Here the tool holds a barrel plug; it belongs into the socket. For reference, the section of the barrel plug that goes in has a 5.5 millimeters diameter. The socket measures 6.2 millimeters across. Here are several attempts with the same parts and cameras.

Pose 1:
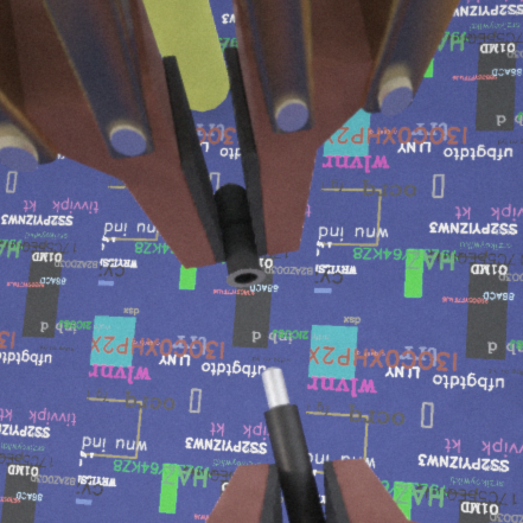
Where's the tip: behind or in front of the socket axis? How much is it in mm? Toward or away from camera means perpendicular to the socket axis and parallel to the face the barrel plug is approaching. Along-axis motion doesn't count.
behind, 3.2 mm

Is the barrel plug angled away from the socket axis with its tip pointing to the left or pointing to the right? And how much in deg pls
left, 2.8 deg
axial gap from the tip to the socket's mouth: 23.9 mm

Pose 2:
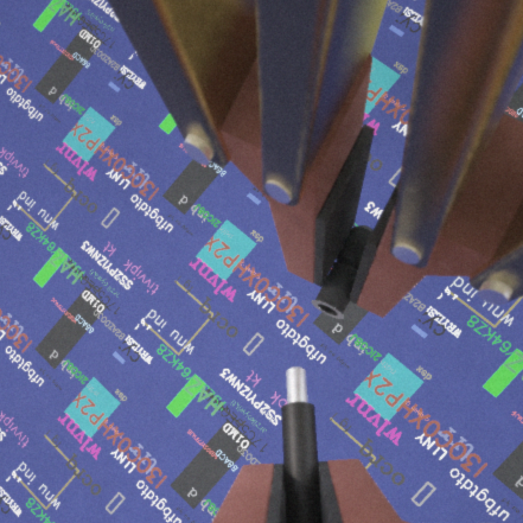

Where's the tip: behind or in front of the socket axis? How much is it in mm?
in front, 2.1 mm

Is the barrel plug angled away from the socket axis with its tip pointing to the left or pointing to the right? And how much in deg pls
left, 27.9 deg
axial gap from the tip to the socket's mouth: 18.9 mm

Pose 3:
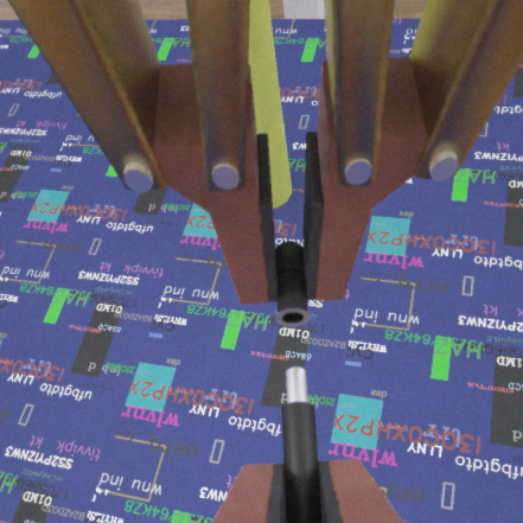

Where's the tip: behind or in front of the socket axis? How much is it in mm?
0.0 mm

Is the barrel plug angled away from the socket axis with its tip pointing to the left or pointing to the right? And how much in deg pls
0.0 deg
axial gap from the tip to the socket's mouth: 15.8 mm

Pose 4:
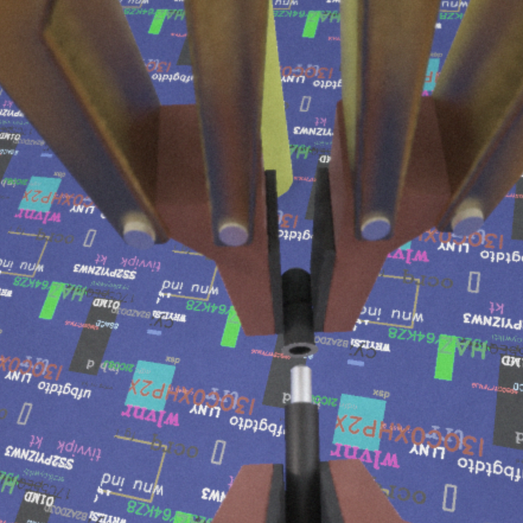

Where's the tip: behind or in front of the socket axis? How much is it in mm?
in front, 1.3 mm

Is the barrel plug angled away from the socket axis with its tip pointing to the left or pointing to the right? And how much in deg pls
right, 2.3 deg
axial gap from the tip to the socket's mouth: 5.4 mm

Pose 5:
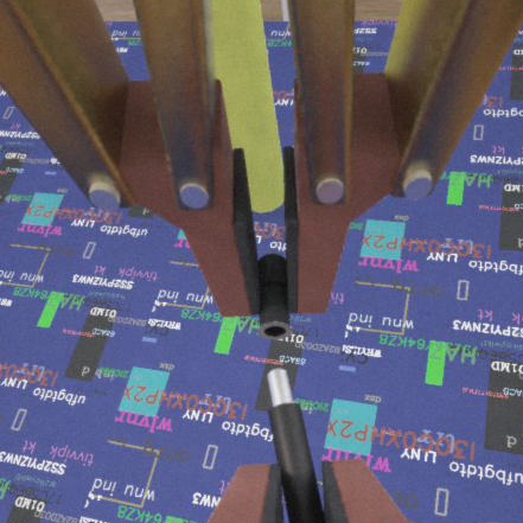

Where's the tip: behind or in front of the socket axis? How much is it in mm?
behind, 0.1 mm

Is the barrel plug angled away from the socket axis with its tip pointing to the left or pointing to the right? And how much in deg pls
left, 8.6 deg
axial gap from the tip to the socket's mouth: 12.0 mm

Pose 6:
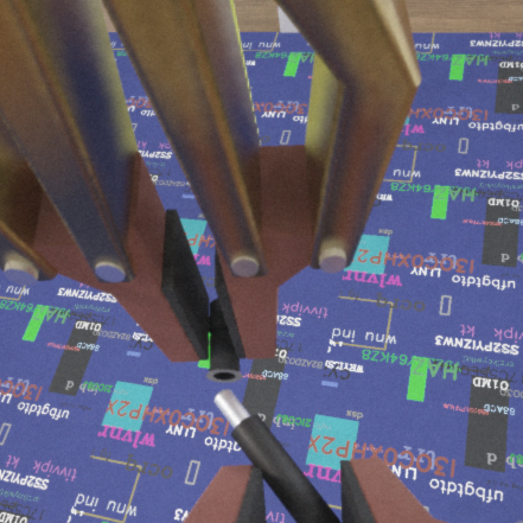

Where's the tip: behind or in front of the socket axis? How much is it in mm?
in front, 3.9 mm

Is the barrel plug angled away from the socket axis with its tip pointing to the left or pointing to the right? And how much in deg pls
left, 34.5 deg
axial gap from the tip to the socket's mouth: 6.7 mm

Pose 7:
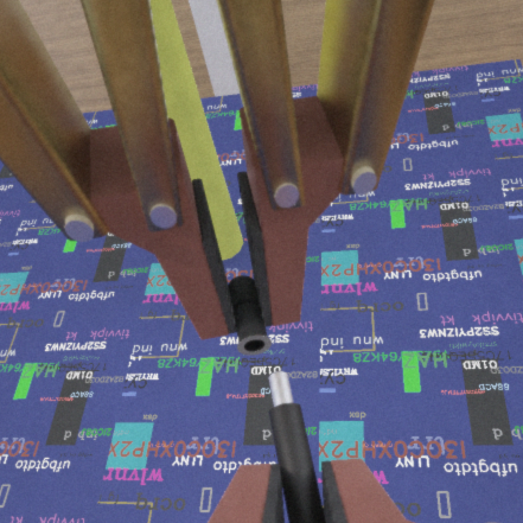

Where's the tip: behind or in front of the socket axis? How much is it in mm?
in front, 0.1 mm

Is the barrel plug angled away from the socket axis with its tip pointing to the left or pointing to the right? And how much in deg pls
right, 1.4 deg
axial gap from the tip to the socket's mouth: 10.9 mm

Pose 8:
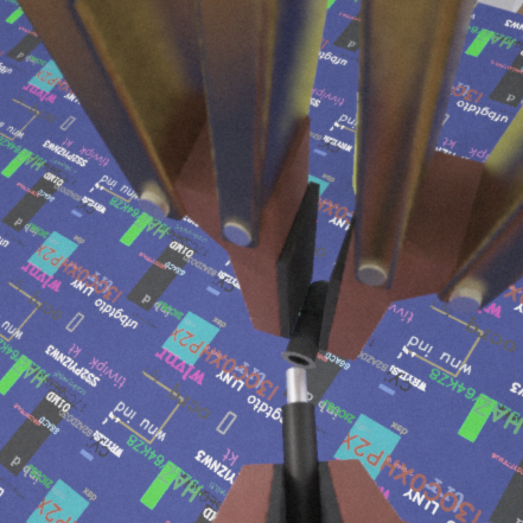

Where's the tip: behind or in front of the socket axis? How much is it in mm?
in front, 0.2 mm

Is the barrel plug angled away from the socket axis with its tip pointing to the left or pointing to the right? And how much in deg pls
left, 21.4 deg
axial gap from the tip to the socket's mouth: 2.7 mm
